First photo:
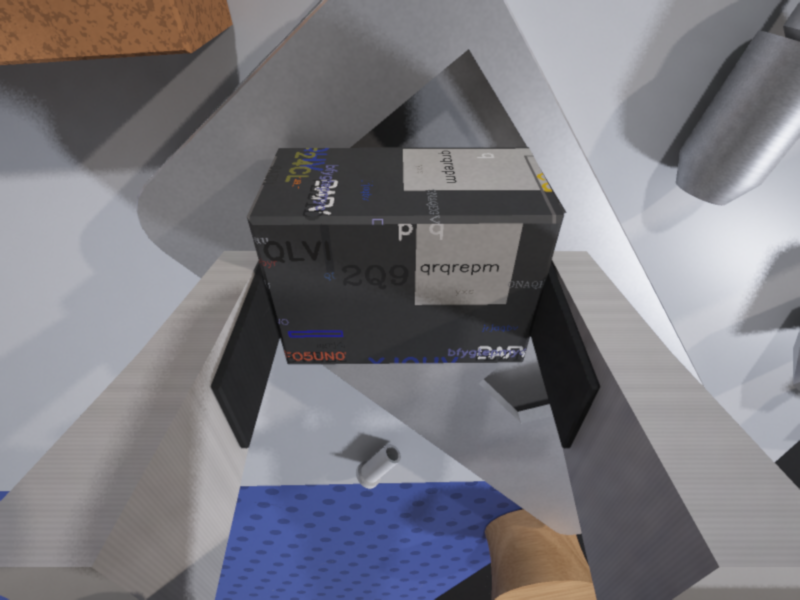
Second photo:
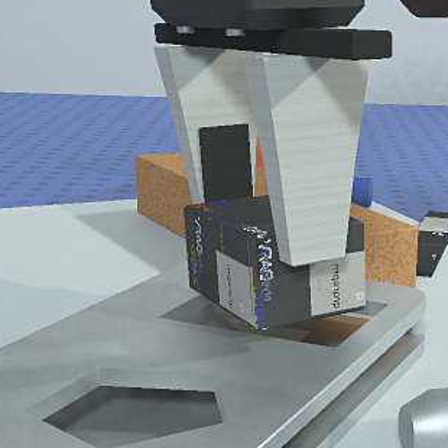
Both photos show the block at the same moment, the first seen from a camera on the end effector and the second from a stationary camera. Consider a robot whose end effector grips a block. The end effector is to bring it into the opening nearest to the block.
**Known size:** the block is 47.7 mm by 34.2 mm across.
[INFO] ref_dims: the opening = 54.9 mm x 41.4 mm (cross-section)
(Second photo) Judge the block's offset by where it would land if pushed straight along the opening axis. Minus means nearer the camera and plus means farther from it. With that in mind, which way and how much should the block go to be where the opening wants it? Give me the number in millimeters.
-2.4 mm
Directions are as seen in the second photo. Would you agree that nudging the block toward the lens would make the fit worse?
No
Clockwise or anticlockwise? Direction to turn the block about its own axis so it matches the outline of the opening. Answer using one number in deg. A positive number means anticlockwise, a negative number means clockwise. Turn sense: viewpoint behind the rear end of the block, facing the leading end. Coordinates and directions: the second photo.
38
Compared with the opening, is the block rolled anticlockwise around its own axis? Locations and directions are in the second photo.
no
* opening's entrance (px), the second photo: [277, 310]
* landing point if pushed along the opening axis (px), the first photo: [403, 216]
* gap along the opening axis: 0.26 cm
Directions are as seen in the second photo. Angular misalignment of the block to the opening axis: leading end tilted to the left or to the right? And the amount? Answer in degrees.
right, 3 deg
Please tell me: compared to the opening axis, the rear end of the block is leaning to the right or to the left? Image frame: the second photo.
left
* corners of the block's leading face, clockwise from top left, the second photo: [193, 289], [289, 273], [361, 310], [257, 331]
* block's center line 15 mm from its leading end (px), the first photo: [405, 264]
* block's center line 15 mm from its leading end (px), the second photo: [272, 250]
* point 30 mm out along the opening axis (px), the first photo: [426, 305]
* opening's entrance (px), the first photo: [414, 217]
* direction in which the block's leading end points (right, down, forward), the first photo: [-0.01, -0.68, 0.73]
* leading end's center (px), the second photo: [274, 299]
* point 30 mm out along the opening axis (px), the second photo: [277, 210]
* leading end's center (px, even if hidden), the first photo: [404, 222]
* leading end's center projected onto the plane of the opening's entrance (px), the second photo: [274, 307]
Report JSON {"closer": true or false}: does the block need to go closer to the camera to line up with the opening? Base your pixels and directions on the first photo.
{"closer": false}
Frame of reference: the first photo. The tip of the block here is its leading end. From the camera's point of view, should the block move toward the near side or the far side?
Toward the far side.
